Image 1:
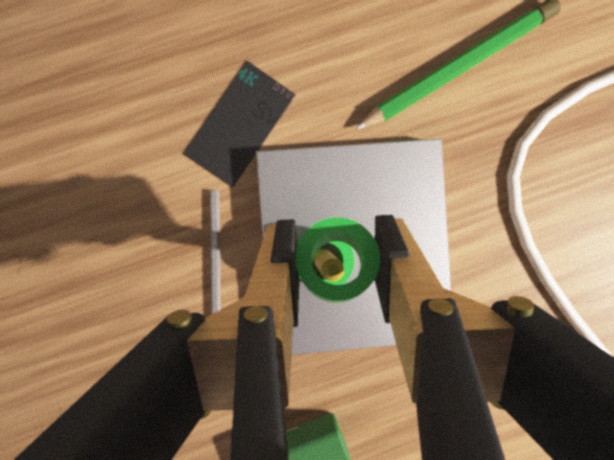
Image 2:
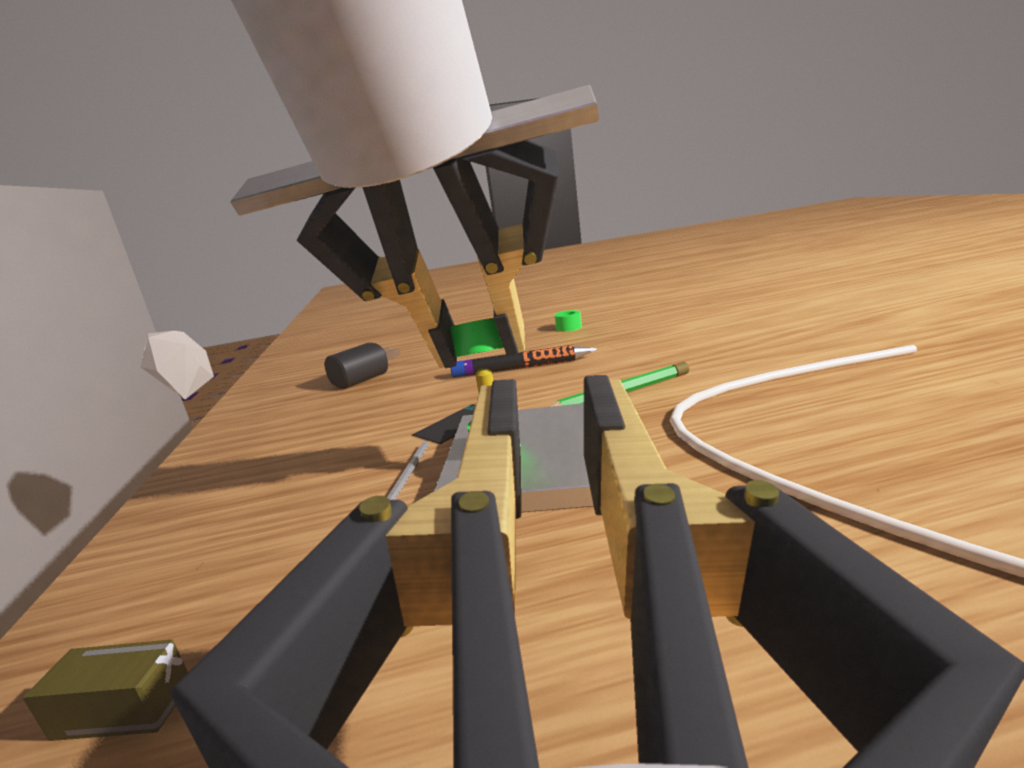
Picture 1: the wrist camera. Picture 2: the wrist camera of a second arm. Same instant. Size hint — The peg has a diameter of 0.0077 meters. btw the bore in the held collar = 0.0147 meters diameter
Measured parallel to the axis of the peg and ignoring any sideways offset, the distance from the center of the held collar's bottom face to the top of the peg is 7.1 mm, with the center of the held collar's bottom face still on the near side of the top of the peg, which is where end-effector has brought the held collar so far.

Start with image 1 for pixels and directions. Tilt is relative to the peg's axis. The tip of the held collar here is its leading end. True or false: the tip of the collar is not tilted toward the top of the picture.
True

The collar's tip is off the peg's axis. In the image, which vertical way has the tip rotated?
Down

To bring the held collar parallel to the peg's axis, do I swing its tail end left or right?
Right

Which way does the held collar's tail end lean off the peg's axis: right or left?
Left

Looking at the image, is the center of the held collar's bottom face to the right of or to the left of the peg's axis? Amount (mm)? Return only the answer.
0.0 mm

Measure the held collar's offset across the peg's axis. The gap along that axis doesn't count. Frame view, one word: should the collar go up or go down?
down

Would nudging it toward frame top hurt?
Yes
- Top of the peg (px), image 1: x=333, y=270
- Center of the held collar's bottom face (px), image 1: x=336, y=264
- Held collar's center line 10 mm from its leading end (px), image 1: x=337, y=259
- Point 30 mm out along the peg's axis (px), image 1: x=347, y=287
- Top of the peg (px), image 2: x=482, y=369
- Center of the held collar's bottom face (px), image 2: x=481, y=352
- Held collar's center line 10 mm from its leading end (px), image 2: x=477, y=330
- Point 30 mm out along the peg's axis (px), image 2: x=471, y=303
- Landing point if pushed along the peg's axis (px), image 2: x=484, y=367
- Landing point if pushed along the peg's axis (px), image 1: x=333, y=261
